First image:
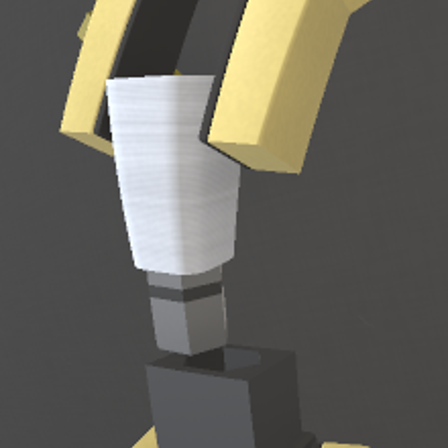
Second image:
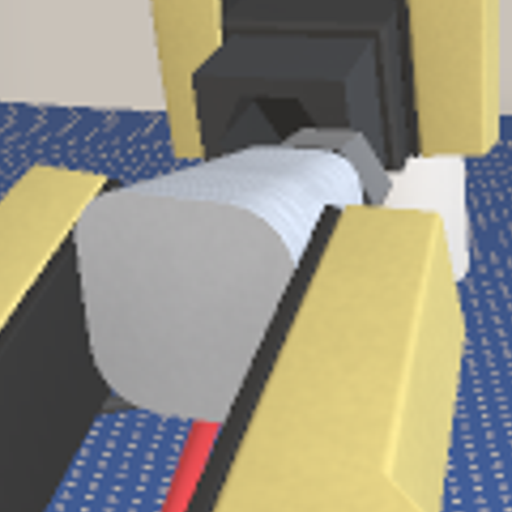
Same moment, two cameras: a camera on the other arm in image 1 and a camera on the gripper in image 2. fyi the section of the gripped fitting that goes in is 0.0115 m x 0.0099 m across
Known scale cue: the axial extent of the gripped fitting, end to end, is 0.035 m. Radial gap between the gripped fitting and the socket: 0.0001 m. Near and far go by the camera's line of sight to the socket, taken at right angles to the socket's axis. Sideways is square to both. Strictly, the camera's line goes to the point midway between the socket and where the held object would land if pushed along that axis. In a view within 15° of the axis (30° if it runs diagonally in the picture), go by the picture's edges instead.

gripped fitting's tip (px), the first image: [193, 339]
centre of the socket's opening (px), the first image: [222, 358]
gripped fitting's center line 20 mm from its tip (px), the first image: [180, 195]
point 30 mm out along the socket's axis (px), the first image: [218, 126]
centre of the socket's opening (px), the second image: [275, 145]
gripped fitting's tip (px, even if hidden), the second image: [337, 178]
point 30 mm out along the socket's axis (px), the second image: [164, 301]
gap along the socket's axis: 1.4 mm
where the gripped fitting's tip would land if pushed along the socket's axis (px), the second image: [340, 172]
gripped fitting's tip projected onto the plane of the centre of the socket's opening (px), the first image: [194, 348]
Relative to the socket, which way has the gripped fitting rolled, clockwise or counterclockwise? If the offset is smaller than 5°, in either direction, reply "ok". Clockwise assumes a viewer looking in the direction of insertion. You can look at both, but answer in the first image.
ok
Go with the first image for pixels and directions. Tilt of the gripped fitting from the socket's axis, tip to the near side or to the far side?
far side
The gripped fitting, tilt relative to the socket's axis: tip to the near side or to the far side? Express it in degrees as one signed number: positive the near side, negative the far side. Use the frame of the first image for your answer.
-9
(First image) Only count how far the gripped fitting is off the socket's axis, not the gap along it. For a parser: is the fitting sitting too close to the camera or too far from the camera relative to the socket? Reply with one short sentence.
It is too far from the camera.
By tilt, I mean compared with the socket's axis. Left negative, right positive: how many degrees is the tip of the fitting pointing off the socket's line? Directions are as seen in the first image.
3°
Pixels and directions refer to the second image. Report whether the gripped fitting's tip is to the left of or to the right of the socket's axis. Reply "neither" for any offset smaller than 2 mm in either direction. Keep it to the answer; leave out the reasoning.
right
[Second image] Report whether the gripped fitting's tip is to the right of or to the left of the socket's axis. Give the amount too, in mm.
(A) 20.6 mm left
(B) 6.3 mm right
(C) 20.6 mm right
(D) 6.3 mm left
B
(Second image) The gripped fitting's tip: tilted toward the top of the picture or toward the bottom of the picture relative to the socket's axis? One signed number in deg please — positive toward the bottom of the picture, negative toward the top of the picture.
+9
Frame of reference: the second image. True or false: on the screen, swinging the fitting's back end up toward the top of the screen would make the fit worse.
True
